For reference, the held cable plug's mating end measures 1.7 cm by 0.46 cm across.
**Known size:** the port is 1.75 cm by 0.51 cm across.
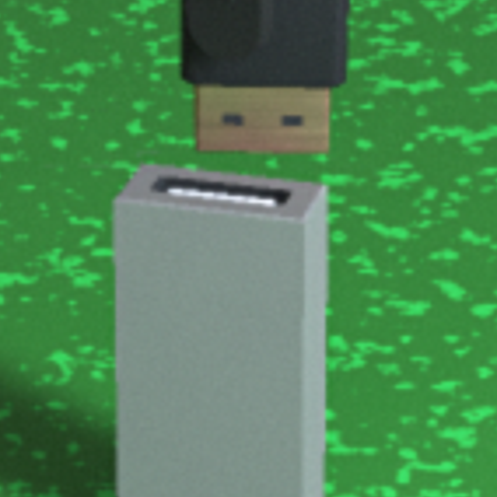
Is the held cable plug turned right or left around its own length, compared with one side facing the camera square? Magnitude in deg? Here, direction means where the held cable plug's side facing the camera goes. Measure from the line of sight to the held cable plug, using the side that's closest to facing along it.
3 degrees right
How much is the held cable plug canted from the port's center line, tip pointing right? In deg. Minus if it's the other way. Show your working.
Tip at (261, 147)
10 mm back along its center line: (263, 72)
If it were straight, that would be at (261, 74)
The difference has a component of 1.5 px right
At about 7.94 px/mm, that's 1.5 / 7.94 = 0.2 mm
Its back end leans asin(0.2 / 10) = 1° that way, so its tip points left
Answer: -1
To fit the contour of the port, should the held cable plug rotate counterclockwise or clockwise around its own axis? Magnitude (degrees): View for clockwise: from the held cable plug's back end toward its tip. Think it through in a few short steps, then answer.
Across its tip, its midline runs from (194, 146) to (328, 148)
Matched to the port, that would run from (196, 140) to (326, 155)
So it's rolled about 17° counterclockwise
Answer: 17 degrees clockwise
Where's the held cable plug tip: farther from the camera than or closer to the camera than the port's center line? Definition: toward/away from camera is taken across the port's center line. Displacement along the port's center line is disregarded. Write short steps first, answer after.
Tip at (261, 147), port at (221, 190)
Gap along the axis ≈ 2.2 mm
Pushed straight in, it lands at (261, 163)
Its miss has a component of 27.5 px farther from the camera
Scale that way ≈ 3.09 px/mm
Offset = 27.5 / 3.09 = 8.9 mm
Answer: Farther
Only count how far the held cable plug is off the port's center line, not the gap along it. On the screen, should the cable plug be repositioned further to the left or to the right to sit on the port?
It should be repositioned further to the left.
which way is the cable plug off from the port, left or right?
right
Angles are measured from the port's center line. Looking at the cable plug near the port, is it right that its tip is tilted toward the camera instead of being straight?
Yes
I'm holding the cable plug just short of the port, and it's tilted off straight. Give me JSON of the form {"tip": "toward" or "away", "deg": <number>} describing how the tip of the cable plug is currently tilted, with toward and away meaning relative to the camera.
{"tip": "toward", "deg": 4}
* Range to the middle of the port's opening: 54.4 cm
